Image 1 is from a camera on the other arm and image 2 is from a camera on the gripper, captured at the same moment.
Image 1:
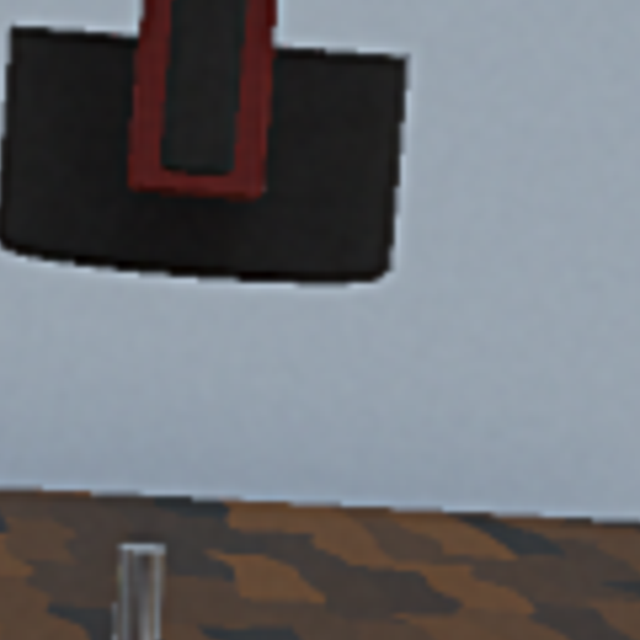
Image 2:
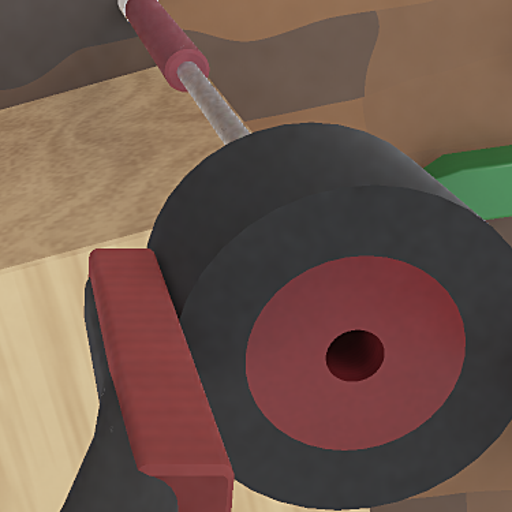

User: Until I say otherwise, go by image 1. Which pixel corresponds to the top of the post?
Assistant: x=143, y=547
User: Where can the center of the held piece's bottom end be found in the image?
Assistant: x=191, y=262
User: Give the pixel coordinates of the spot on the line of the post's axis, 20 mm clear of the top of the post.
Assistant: x=163, y=297
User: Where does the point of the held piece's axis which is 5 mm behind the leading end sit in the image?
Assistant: x=196, y=198
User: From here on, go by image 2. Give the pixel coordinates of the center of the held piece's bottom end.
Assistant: x=295, y=265
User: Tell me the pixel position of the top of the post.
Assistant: x=258, y=167
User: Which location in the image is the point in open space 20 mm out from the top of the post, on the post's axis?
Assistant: x=307, y=234
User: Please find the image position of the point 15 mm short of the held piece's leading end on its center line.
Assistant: x=345, y=341
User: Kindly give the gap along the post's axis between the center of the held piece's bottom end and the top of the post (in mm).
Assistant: 23 mm
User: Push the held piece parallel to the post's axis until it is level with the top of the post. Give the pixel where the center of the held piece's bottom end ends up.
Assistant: x=240, y=182
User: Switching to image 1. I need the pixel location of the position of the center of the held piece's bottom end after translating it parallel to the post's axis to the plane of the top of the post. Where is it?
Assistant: x=168, y=554
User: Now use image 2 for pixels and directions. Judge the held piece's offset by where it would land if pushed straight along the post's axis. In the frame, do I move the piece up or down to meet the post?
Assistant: up
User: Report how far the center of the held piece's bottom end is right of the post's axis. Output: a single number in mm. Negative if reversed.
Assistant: -2
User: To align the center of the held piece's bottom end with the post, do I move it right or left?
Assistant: Right
